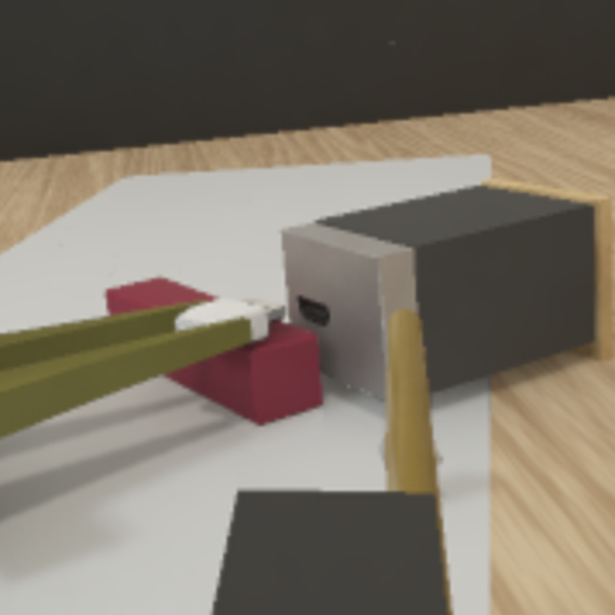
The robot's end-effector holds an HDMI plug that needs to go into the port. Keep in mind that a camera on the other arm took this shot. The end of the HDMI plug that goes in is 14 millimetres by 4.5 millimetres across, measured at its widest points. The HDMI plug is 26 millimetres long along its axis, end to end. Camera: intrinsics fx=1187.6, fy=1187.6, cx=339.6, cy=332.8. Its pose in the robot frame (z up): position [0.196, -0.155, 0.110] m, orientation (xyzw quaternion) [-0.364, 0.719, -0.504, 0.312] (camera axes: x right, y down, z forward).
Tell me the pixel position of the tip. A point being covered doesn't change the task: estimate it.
[269, 309]
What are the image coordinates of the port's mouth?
[313, 311]
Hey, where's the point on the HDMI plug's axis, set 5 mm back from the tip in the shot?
[256, 313]
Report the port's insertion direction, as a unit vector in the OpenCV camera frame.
[0.84, -0.23, 0.50]
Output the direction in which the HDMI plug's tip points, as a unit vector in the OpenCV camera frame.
[0.68, -0.24, 0.70]
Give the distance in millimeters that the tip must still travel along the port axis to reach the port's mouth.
10.8 mm
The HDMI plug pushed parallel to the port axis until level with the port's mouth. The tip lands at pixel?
[304, 300]
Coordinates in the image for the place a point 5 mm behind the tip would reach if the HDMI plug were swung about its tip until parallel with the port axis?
[253, 313]
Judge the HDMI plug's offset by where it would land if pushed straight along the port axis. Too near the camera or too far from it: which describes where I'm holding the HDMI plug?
Too far from it.
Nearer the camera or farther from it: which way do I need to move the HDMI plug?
Nearer the camera.
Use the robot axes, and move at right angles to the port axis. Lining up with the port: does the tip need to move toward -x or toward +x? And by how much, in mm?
-x, 4.6 mm
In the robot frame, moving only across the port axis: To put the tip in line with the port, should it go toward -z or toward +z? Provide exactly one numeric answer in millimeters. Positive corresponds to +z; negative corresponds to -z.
-2.1
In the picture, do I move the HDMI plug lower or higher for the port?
Move it lower in the picture.
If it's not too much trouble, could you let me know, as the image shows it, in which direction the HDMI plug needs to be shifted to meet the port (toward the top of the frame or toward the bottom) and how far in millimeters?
Toward the bottom of the frame, 3.5 mm
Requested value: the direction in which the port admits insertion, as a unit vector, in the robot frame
[0.00, -1.00, 0.00]
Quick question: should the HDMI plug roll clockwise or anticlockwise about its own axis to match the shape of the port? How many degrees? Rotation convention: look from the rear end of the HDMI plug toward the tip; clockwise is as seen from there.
Hard to tell from this view: probably between 12 degrees clockwise and 19 degrees anticlockwise. A closer look or another angle would help.
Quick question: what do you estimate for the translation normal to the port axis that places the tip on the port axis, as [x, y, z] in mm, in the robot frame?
[-4.6, 0.0, -2.1]
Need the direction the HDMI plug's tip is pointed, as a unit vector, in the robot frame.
[0.25, -0.97, -0.03]
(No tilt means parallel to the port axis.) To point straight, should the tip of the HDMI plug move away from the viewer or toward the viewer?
toward
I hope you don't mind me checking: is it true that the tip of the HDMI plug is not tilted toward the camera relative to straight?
Yes
